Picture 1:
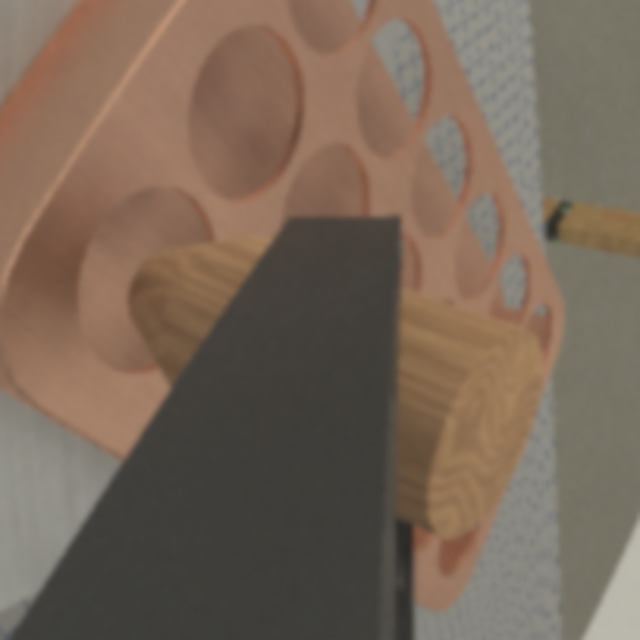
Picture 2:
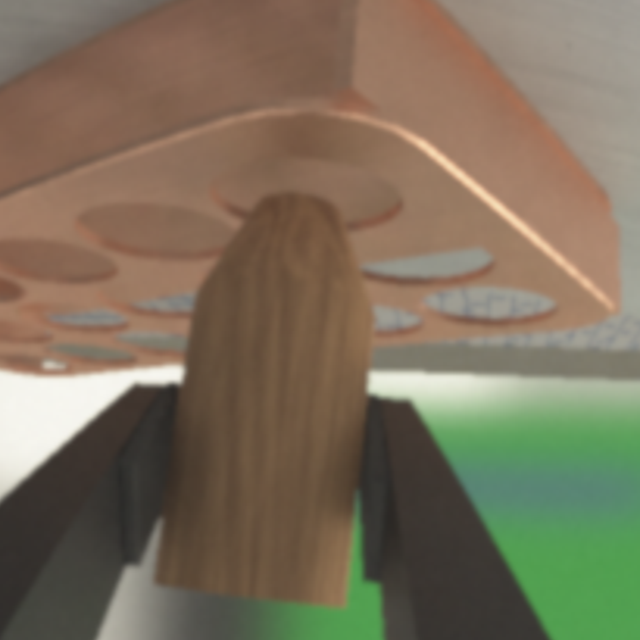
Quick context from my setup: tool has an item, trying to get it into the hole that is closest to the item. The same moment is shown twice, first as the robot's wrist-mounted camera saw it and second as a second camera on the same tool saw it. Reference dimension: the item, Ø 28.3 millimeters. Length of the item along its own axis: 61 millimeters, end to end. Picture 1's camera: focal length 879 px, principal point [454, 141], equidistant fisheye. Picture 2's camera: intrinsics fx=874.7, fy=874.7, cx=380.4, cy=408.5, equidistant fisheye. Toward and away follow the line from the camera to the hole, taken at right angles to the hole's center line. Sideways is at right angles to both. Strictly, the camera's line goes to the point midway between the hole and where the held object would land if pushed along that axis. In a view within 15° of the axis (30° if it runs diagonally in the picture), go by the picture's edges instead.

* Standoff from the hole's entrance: 2.6 mm
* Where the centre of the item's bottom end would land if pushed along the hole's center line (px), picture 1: [150, 288]
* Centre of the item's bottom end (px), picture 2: [299, 212]
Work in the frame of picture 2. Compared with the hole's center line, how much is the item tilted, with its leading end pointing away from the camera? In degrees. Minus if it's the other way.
4
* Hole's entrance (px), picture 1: [152, 281]
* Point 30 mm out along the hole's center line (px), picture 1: [296, 328]
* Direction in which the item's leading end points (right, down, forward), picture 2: [0.10, -0.97, 0.22]
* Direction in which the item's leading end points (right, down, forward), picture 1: [-0.85, -0.20, 0.49]
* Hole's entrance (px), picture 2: [305, 199]
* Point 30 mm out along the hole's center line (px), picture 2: [292, 379]
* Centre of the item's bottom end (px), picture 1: [161, 291]
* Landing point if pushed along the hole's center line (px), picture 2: [300, 197]
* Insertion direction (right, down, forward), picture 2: [0.05, -0.99, 0.16]
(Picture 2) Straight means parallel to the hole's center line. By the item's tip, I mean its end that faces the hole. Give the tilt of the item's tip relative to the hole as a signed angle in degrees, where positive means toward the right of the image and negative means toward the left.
+3°
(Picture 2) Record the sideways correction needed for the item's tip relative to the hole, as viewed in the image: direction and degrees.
Left, 3°
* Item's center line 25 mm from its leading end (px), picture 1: [273, 344]
